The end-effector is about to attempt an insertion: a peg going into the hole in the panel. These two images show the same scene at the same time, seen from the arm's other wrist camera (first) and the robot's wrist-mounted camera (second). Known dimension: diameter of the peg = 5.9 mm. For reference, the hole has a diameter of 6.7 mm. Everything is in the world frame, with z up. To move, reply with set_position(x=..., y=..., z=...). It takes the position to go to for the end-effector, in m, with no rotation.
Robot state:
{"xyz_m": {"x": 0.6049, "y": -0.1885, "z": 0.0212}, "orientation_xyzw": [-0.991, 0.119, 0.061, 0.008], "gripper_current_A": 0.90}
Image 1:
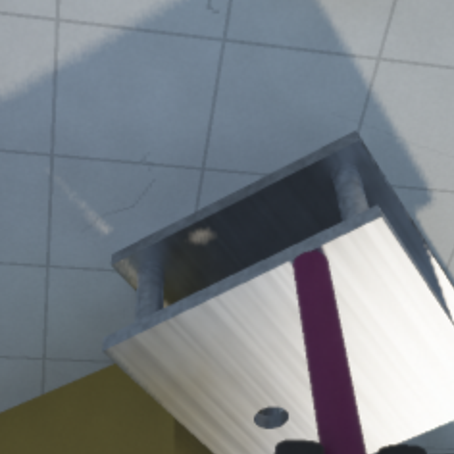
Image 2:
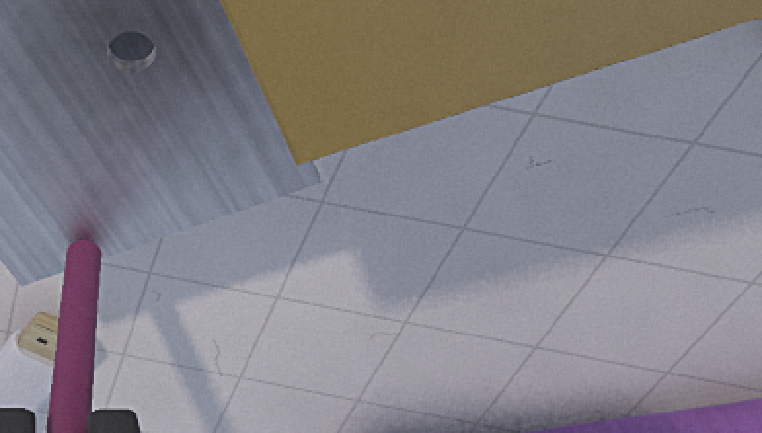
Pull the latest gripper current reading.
0.90 A
